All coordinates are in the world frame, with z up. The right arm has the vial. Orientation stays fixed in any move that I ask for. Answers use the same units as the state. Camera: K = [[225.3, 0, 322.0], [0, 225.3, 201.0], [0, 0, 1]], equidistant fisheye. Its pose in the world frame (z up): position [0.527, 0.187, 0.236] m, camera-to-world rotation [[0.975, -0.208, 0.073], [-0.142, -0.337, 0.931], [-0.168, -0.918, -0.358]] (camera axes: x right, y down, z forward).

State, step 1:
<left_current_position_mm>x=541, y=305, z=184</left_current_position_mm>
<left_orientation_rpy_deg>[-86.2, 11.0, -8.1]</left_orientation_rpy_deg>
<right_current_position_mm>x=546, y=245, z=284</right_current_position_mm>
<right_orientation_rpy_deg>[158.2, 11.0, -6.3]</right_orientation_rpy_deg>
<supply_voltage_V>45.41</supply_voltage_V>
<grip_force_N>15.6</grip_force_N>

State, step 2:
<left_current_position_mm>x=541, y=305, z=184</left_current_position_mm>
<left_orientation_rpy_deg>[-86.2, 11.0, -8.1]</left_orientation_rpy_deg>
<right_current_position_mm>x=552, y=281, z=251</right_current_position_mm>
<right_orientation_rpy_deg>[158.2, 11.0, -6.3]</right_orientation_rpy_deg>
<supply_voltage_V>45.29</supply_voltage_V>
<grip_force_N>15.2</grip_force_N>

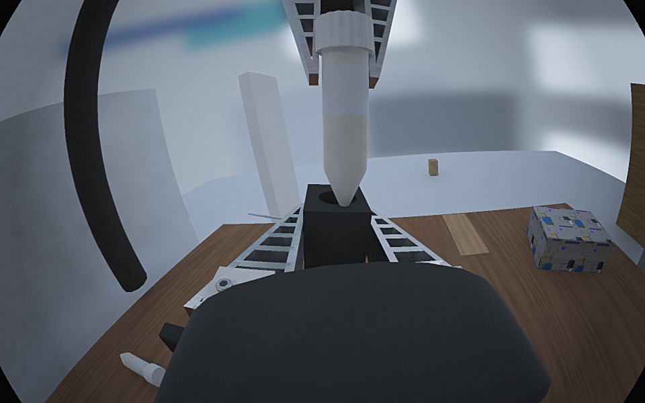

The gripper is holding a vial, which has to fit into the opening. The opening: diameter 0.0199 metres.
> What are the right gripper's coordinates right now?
x=552, y=281, z=251
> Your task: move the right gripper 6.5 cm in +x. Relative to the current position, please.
x=65, y=0, z=0
